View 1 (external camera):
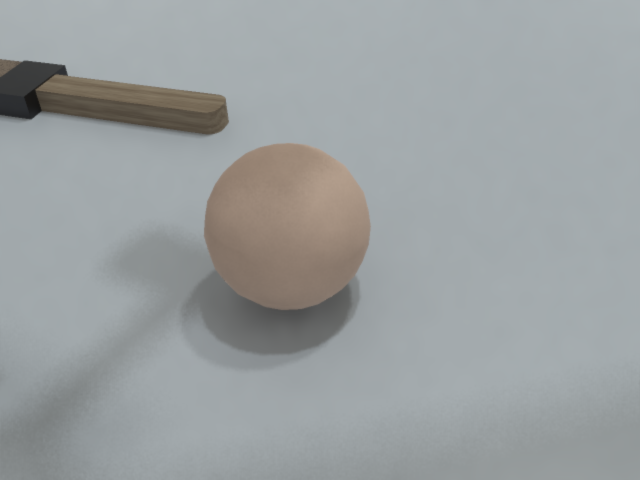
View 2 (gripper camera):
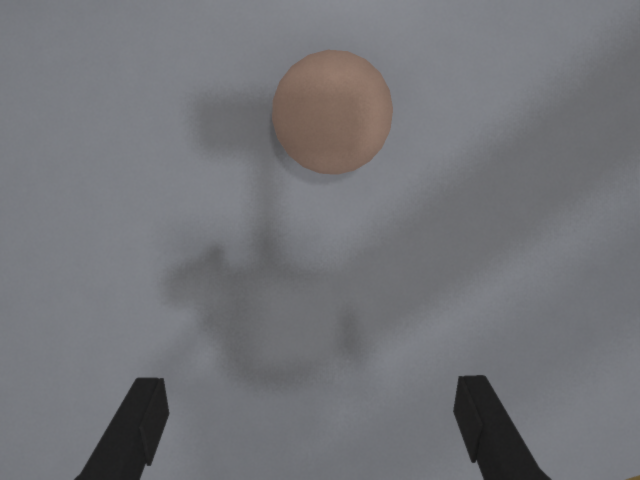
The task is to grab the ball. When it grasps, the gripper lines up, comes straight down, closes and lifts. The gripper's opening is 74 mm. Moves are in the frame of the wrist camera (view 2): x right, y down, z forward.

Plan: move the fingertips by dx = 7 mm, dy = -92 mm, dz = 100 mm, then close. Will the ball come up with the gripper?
Yes

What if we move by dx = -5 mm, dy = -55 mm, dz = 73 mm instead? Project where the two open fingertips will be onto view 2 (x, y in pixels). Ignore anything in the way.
(211, 201) and (393, 201)

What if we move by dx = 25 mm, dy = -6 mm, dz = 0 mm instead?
(266, 371) and (553, 369)

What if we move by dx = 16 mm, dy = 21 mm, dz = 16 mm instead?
(239, 450) and (494, 447)

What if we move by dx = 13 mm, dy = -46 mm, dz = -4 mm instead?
(214, 213) and (511, 213)
